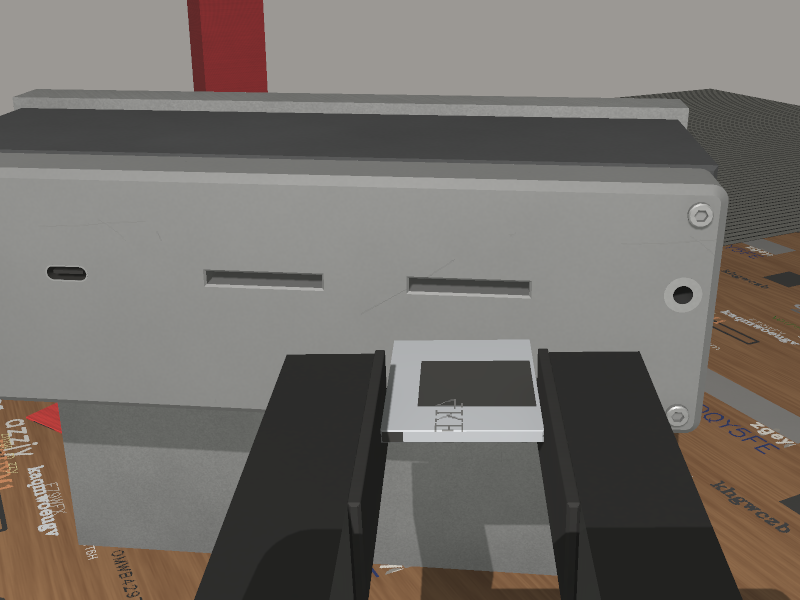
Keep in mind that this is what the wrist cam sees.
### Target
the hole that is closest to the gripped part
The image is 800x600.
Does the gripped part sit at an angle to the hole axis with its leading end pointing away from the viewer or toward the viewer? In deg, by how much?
toward, 0.8 degrees
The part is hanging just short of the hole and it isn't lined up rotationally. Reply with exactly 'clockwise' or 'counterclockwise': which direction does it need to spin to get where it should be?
clockwise
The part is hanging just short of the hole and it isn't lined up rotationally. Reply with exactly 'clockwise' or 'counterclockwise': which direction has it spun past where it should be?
counterclockwise
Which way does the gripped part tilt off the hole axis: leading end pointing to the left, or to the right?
left
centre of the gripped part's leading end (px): (461, 344)
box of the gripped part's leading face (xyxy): [394, 339, 529, 350]
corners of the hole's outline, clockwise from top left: (408, 278), (529, 282), (529, 296), (408, 291)
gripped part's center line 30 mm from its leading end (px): (461, 429)
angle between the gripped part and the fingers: 0.3 degrees
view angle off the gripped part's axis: 25.0 degrees
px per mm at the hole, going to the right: 4.9
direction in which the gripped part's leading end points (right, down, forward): [0.06, -0.38, 0.92]
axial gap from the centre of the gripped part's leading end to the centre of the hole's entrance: 28.4 mm
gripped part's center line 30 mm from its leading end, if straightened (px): (452, 426)
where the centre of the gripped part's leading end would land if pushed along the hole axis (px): (467, 289)
